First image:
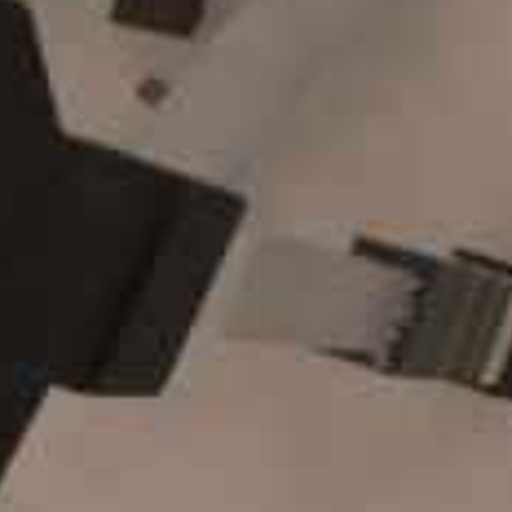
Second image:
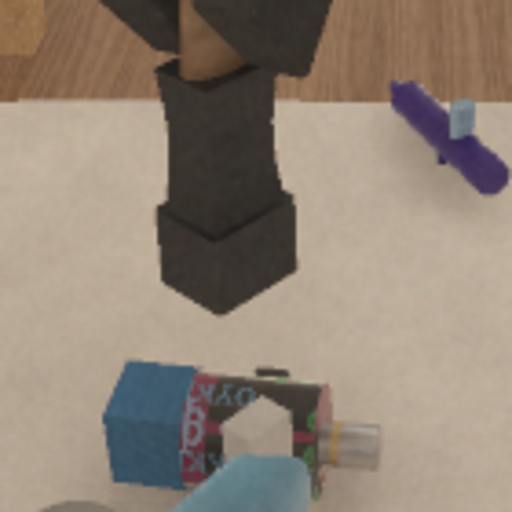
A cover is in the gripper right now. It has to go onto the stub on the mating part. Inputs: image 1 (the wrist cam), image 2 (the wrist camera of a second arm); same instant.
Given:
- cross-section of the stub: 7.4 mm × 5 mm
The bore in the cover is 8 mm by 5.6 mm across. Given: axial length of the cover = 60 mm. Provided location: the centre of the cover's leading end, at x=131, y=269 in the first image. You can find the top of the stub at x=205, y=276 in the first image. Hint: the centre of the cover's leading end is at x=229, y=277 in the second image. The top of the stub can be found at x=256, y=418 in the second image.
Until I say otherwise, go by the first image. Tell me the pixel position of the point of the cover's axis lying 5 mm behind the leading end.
x=98, y=264

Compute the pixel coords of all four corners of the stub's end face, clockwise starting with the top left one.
x=194, y=216, x=258, y=237, x=216, y=338, x=151, y=316

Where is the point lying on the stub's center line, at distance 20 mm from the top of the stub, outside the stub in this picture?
x=93, y=258

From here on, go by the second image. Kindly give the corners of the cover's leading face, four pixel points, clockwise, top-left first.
x=159, y=283, x=238, y=237, x=300, y=271, x=220, y=320

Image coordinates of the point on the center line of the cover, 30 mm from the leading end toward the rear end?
x=215, y=48

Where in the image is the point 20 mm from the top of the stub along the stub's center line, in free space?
x=247, y=288

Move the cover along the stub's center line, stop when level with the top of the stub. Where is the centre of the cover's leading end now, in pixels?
x=240, y=409

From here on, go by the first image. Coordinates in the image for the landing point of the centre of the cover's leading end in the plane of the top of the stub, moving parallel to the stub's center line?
x=240, y=287

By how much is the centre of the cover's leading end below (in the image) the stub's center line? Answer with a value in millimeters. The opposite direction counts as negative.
0.3

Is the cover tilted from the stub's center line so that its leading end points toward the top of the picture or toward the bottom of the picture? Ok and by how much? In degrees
0 deg

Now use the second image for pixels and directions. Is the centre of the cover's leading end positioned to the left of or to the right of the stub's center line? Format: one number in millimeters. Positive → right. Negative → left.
-1.9

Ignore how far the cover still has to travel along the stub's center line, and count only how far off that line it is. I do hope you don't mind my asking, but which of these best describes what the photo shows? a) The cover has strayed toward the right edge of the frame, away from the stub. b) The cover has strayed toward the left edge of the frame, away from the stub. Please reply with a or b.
b
